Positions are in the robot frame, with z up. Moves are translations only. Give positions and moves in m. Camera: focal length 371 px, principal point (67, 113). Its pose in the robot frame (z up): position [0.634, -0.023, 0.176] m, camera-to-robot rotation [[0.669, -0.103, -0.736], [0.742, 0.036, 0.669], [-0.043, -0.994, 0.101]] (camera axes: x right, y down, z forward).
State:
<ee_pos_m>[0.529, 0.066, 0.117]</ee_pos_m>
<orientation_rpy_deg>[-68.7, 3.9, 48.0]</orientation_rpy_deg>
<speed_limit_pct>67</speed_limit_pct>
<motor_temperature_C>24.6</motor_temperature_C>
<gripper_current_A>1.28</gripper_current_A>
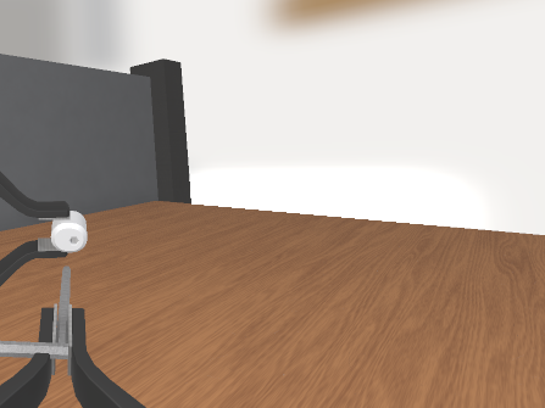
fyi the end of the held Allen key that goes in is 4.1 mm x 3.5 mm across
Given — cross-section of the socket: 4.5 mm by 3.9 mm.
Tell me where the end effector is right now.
[0.529, 0.066, 0.117]
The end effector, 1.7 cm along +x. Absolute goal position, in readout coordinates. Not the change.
[0.546, 0.066, 0.117]
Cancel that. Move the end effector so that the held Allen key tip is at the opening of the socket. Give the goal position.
[0.528, 0.073, 0.129]
